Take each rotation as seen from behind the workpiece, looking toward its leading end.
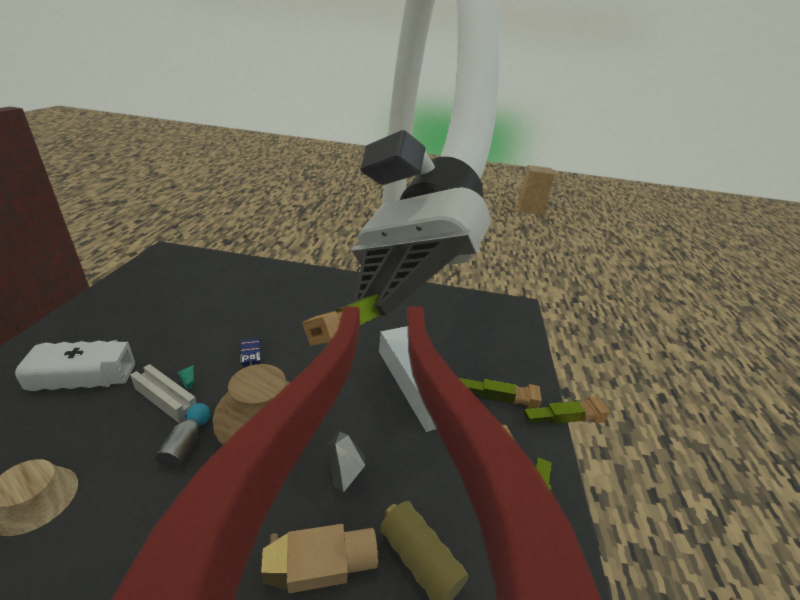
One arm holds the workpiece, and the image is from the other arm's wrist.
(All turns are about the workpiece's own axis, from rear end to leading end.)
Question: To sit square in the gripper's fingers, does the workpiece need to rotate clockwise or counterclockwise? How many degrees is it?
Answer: Counterclockwise, 10°
